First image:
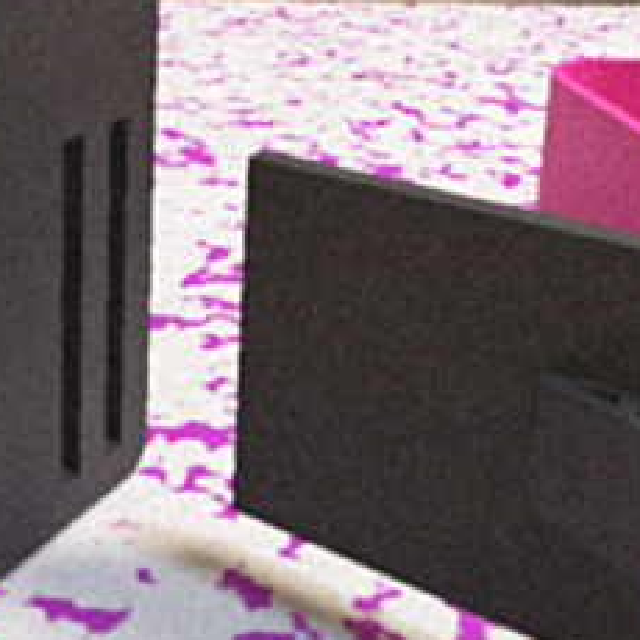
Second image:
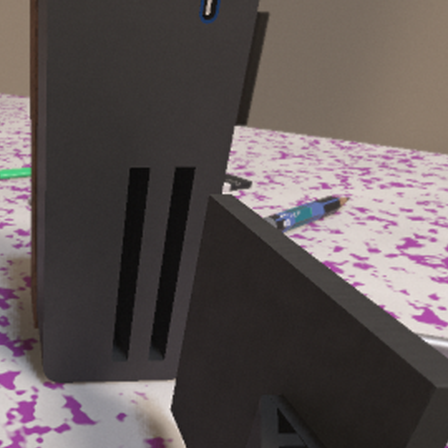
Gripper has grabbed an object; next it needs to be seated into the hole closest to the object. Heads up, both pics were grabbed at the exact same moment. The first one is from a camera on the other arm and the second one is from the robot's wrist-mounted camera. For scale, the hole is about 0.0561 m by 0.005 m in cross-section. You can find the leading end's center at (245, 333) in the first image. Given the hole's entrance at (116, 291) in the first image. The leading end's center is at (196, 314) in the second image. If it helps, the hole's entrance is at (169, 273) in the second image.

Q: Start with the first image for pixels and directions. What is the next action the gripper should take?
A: It's lined up and straight, so guide it straight in.
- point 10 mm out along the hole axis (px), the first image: (169, 309)
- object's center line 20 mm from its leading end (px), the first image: (372, 376)
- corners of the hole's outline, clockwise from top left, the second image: (175, 166), (195, 166), (164, 360), (147, 360)
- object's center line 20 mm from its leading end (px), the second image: (228, 363)
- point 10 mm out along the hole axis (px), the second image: (179, 290)
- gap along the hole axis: 23.2 mm
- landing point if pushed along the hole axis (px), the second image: (169, 273)
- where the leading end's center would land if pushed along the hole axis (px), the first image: (116, 291)
